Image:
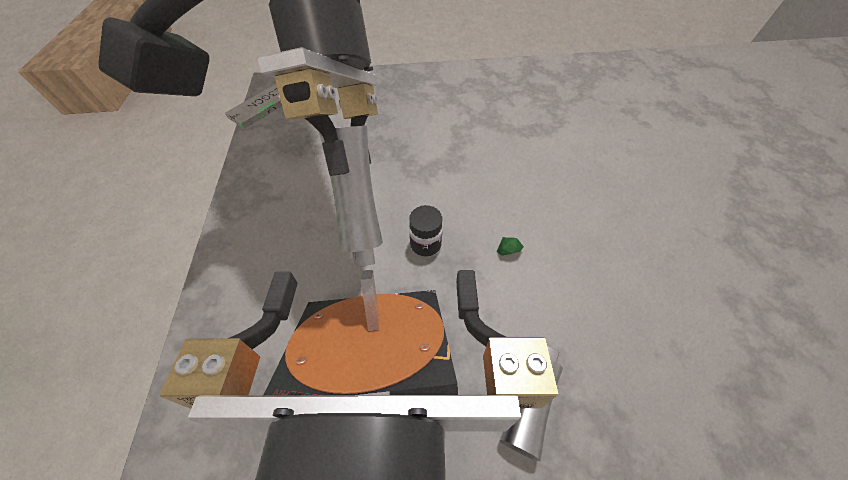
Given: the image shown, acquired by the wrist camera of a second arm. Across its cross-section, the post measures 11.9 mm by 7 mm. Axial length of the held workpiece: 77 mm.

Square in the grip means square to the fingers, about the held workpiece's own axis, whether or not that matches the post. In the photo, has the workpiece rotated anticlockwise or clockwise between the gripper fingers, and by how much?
It has rotated 28° anticlockwise between the fingers.
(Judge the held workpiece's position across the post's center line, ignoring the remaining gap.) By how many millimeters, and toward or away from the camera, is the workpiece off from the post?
4.7 mm toward the camera.
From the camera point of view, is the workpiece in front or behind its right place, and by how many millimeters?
In front, 4.7 mm
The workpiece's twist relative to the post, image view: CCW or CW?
CCW
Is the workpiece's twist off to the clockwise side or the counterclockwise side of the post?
counterclockwise
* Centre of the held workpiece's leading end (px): x=363, y=260
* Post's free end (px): x=366, y=273
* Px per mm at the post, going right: 1.6
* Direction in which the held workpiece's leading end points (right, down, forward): [0.08, 0.94, 0.34]
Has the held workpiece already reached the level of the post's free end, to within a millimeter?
No
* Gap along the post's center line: 10.6 mm
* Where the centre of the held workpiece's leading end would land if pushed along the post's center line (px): x=366, y=276
